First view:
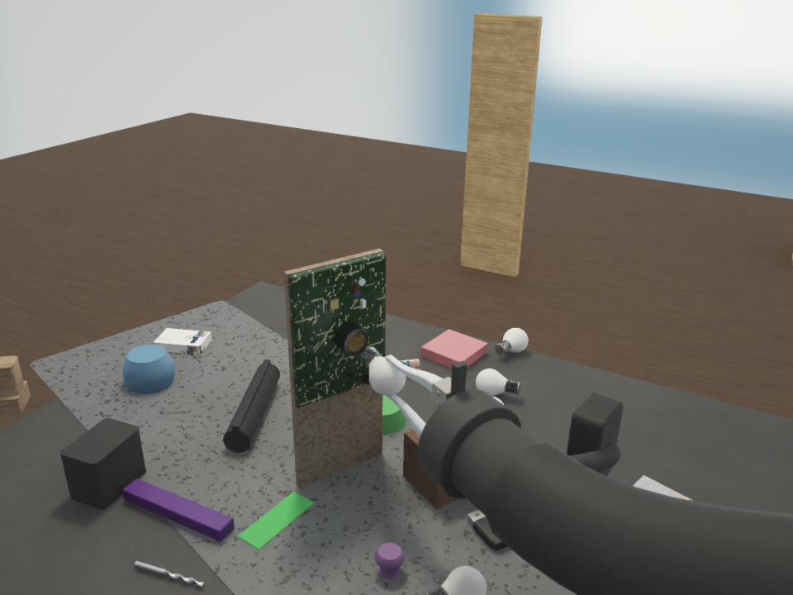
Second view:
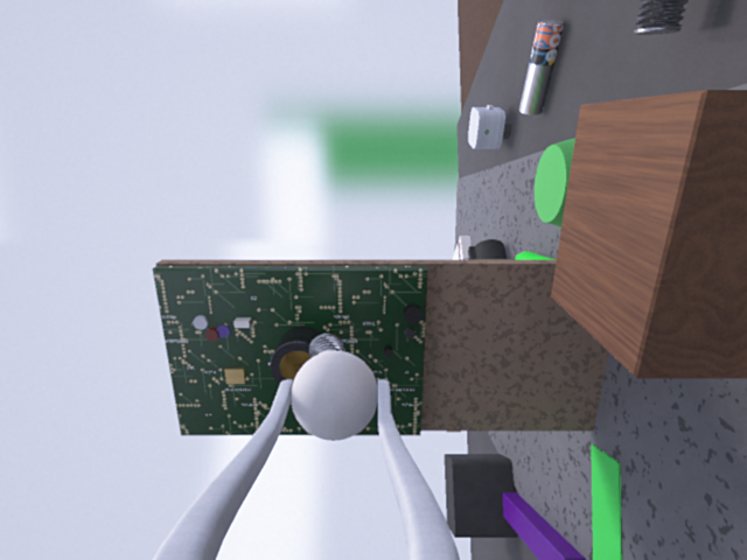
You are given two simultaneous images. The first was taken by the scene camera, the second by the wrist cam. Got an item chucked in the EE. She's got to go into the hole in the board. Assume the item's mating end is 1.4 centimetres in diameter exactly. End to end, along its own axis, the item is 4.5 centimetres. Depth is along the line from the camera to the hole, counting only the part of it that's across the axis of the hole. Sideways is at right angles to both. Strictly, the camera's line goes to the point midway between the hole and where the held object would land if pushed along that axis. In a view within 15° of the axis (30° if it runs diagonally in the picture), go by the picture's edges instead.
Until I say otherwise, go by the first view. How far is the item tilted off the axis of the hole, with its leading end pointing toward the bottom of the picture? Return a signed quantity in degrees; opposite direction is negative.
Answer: -10

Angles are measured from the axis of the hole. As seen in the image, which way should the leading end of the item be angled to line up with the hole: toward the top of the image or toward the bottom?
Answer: bottom

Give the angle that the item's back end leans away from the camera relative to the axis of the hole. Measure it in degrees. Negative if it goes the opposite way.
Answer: 6

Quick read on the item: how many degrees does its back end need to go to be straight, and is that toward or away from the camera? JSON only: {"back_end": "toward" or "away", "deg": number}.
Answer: {"back_end": "toward", "deg": 6}

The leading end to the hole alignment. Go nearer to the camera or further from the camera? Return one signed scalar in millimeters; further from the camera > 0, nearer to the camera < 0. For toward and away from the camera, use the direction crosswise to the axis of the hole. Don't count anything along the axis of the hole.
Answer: -15.5

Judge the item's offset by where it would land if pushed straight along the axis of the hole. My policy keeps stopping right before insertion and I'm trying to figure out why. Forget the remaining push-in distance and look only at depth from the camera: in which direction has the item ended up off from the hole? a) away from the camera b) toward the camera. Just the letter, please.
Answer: a
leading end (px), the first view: x=368, y=353
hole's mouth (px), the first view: x=356, y=342
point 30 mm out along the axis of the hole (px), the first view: x=377, y=358
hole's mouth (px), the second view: x=298, y=367
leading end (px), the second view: x=326, y=347
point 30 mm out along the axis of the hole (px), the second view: x=283, y=412
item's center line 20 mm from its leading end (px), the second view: x=331, y=375
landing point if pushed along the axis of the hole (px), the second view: x=326, y=346
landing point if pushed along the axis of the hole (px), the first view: x=367, y=352

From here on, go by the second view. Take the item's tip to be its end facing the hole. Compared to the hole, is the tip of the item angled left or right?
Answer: Left.

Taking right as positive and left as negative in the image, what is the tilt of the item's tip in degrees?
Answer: -12°

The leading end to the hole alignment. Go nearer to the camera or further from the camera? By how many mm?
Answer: 12.9 mm further

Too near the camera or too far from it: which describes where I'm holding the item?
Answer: Too near the camera.
